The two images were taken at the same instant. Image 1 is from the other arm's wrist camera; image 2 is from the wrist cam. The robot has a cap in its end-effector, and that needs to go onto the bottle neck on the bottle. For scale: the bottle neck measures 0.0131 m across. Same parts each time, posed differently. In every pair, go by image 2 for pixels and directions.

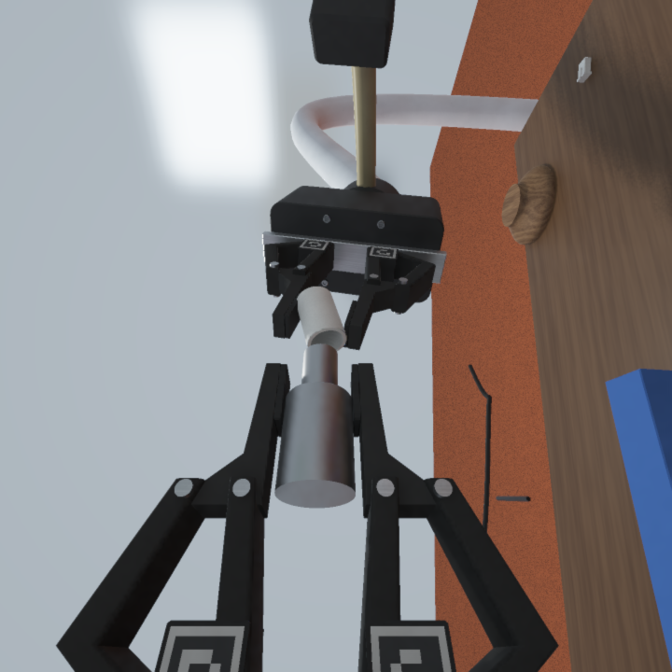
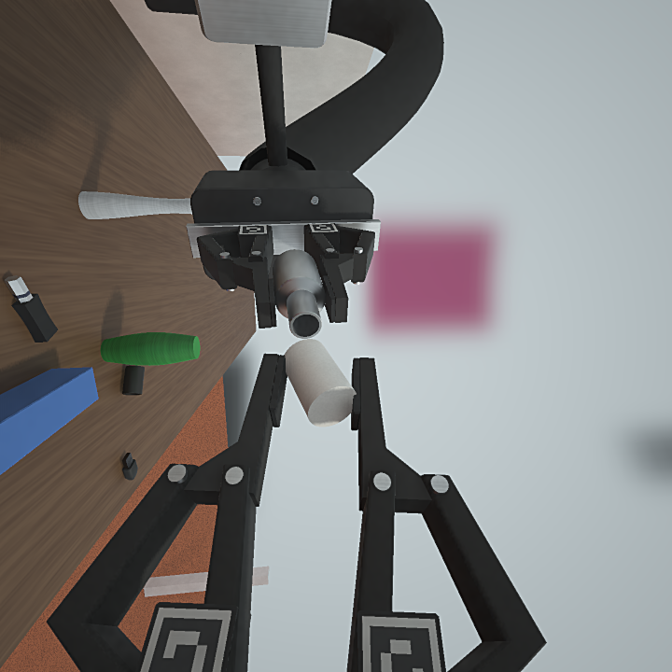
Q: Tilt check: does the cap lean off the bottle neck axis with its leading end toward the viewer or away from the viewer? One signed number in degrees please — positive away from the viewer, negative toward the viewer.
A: -2
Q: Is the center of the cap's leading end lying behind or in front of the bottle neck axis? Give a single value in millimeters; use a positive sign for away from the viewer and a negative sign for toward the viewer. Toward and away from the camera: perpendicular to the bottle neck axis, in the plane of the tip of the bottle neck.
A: 6.0
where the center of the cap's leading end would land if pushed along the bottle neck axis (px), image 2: (301, 339)

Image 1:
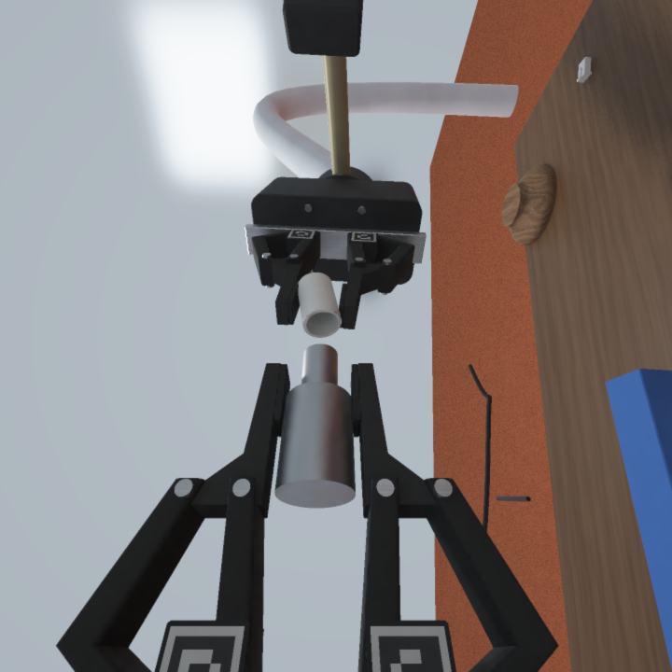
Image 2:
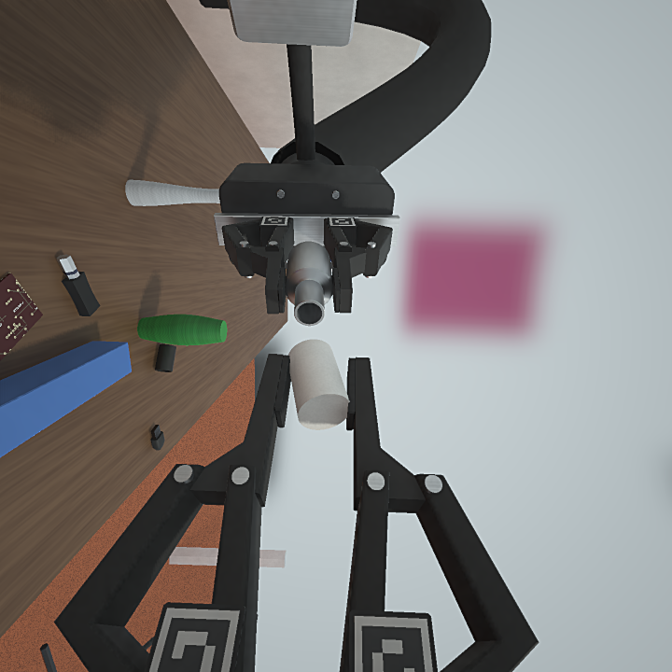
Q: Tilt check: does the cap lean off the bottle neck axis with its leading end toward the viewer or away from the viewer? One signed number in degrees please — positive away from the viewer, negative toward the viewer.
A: -2
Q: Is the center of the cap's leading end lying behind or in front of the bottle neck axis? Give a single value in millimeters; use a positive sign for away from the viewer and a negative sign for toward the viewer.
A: 5.3
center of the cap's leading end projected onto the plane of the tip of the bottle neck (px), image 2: (310, 323)

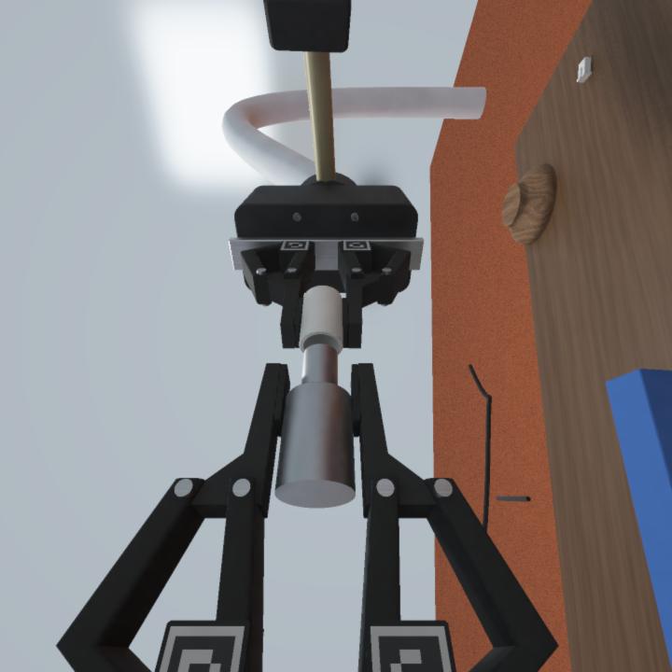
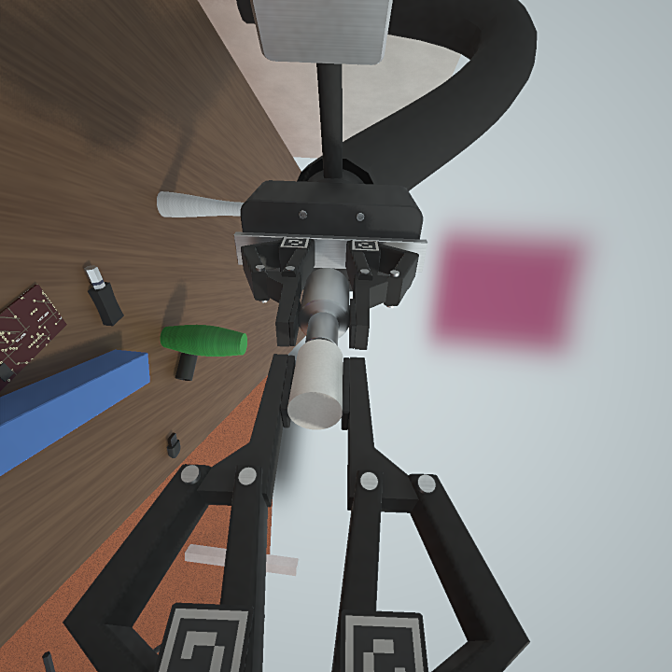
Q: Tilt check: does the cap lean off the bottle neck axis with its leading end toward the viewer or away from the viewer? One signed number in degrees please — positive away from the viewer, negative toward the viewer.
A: 0
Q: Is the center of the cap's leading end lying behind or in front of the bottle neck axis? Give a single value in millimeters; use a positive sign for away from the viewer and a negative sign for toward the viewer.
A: 0.0
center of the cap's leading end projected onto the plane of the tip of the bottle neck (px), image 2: (320, 350)

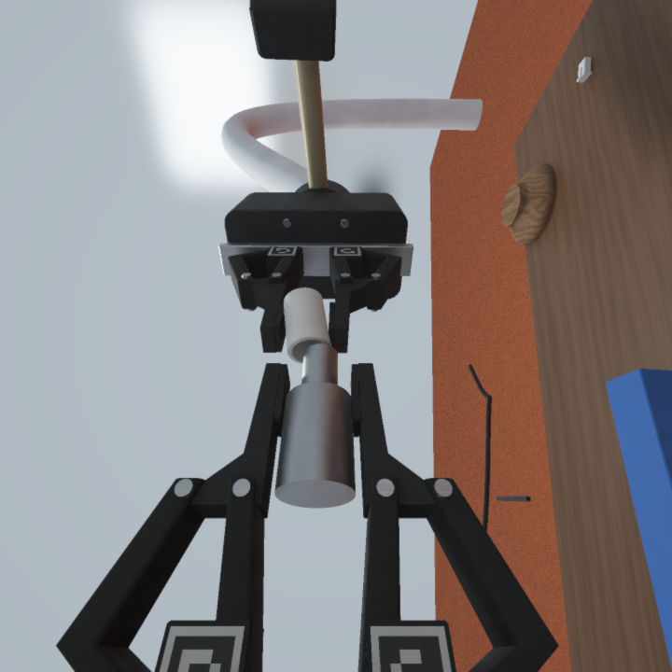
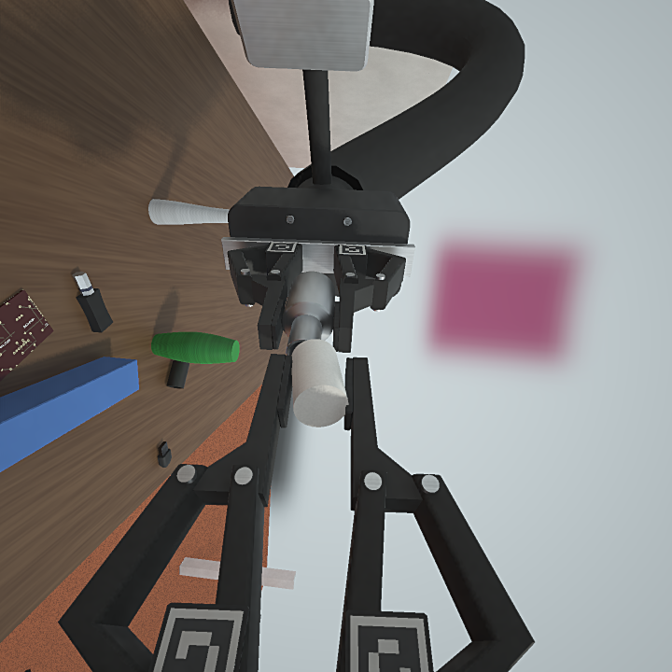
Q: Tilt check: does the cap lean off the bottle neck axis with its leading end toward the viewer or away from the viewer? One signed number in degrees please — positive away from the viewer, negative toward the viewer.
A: 5
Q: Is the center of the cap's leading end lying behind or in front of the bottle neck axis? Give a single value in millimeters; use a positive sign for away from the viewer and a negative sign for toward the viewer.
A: 0.0
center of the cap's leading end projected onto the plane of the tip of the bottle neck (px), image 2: (314, 354)

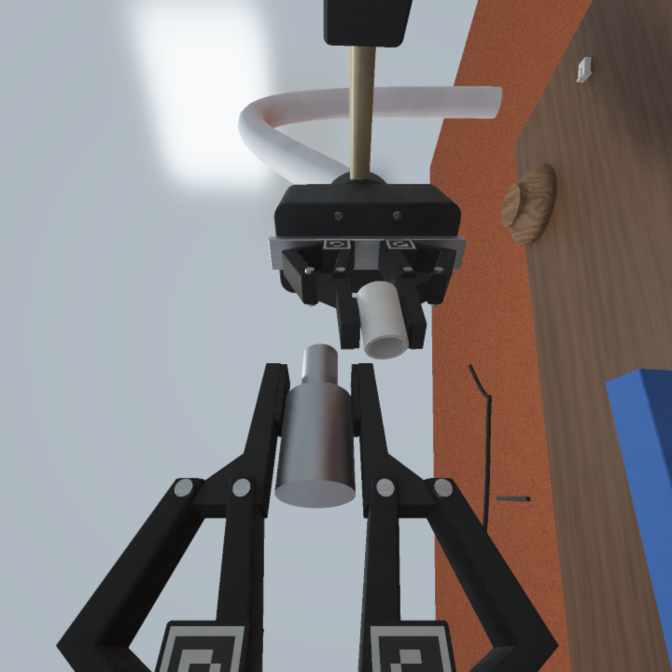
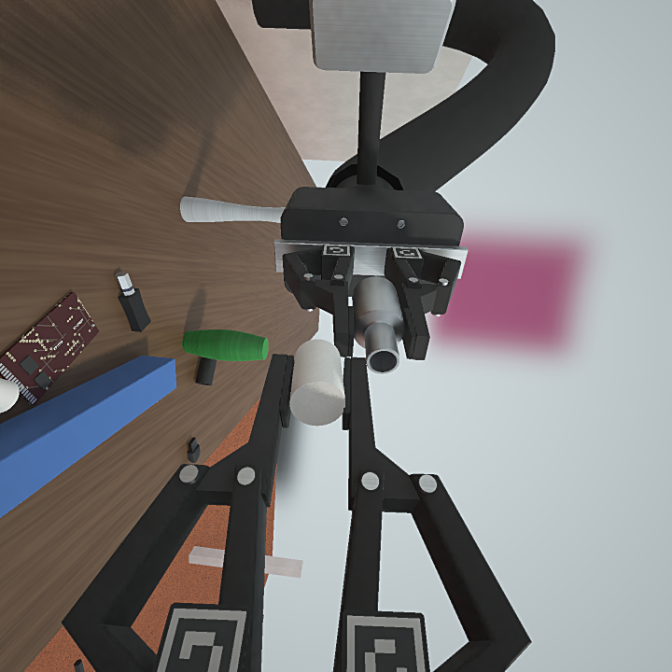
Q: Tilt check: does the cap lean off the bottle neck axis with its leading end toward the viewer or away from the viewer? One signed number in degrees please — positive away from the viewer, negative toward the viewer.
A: 8
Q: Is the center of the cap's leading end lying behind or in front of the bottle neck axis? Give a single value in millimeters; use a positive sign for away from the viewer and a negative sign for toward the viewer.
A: -3.3
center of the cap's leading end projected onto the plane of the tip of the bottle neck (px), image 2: (317, 355)

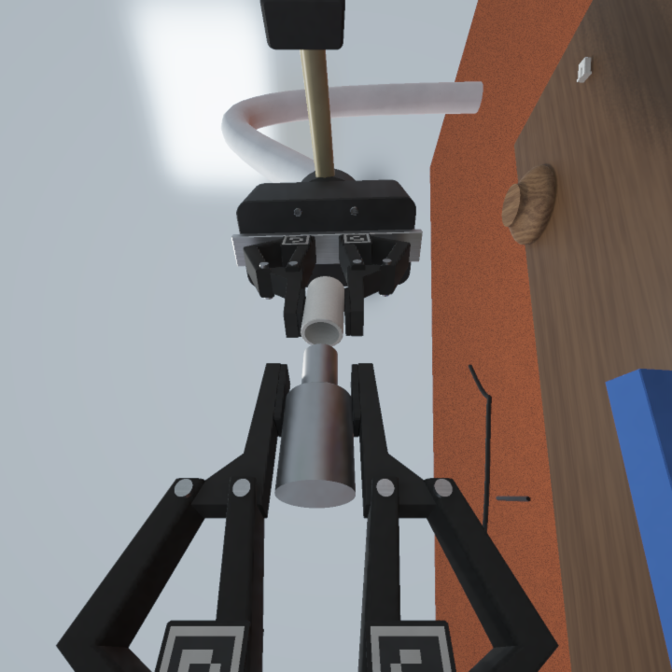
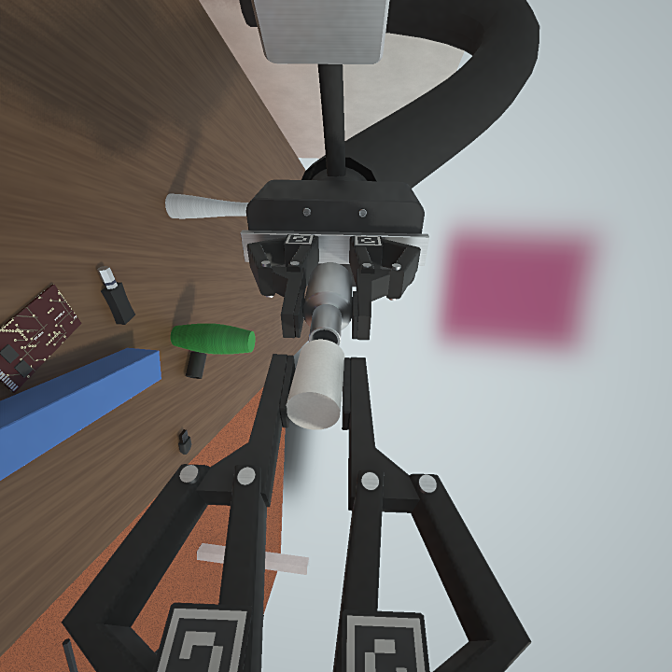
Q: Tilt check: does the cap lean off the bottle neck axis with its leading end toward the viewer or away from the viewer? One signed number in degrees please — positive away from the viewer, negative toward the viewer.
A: 0
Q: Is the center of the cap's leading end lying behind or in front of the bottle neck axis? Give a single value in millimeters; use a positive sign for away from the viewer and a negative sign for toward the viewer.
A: 0.0
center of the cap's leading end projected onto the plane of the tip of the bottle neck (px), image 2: (324, 340)
